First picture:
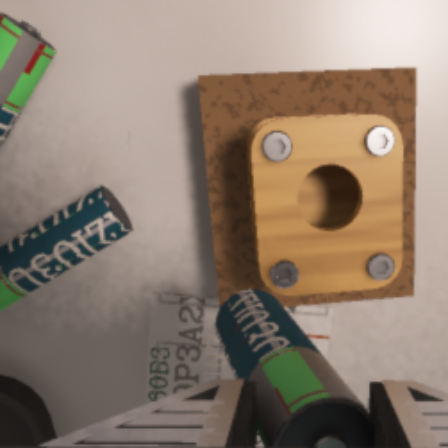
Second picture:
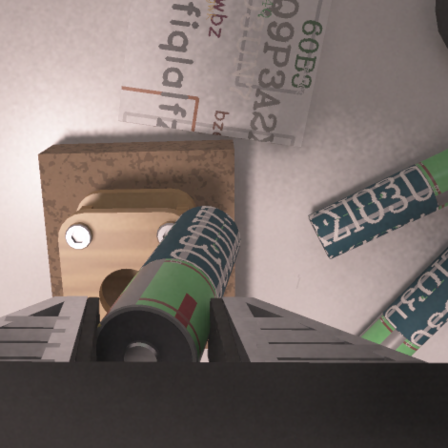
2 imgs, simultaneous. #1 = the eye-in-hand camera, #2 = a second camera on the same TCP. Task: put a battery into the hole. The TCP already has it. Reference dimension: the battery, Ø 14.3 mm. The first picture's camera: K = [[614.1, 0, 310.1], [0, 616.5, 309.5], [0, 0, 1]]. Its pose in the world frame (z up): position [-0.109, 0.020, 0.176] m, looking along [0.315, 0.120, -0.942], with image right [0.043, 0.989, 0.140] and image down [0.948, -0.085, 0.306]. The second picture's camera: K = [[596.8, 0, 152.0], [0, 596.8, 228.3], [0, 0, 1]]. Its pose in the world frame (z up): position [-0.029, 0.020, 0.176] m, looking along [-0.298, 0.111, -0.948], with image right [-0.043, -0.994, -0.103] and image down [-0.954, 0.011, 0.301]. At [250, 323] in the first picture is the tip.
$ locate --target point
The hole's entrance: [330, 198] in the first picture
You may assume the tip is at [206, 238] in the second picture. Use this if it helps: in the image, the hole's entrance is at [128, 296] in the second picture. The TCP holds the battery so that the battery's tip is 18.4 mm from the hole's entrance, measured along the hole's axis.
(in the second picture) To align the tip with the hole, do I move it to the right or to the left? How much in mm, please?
14.3 mm left
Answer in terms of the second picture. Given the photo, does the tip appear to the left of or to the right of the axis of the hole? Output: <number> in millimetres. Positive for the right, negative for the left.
14.3
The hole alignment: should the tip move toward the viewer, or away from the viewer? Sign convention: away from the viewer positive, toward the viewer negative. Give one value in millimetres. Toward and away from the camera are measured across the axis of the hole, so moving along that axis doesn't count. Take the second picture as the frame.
25.4
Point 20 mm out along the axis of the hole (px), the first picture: [348, 212]
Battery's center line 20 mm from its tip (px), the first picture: [273, 360]
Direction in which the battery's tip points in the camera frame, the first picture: [-0.28, -0.30, 0.91]
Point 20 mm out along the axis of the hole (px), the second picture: [115, 333]
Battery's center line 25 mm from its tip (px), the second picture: [181, 284]
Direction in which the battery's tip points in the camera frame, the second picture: [0.25, -0.29, 0.93]
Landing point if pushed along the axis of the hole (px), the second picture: [207, 214]
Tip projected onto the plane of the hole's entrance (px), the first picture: [246, 296]
